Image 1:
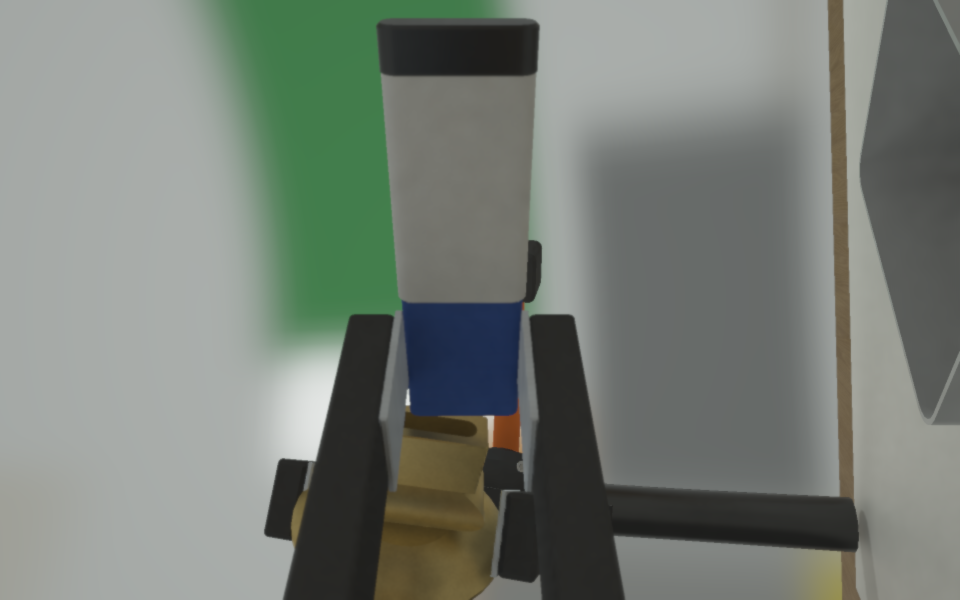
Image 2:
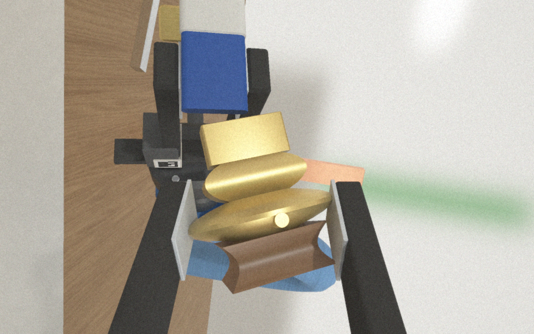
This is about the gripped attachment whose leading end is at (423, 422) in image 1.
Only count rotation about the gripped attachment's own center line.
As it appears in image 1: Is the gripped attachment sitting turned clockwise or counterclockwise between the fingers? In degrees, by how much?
counterclockwise, 14 degrees
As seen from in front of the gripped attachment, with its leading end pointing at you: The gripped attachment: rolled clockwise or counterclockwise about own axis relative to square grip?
counterclockwise
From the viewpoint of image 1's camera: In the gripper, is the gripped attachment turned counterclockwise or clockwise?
counterclockwise
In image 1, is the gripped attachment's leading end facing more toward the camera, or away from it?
toward
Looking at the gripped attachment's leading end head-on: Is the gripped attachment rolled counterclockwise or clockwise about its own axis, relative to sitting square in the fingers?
counterclockwise
